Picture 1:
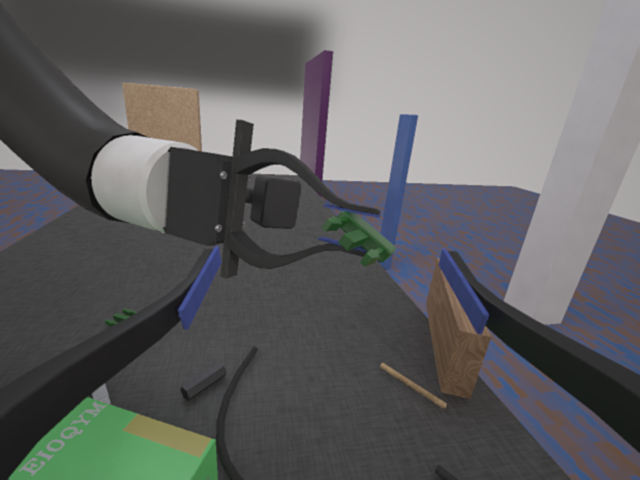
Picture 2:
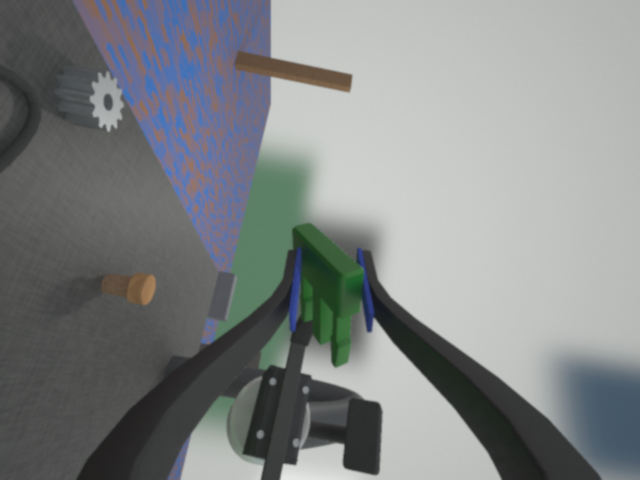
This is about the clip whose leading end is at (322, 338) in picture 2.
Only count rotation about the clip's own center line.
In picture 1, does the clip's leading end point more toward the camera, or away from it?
toward

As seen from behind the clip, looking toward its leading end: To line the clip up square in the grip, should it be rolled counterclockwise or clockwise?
clockwise

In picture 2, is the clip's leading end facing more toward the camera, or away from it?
away
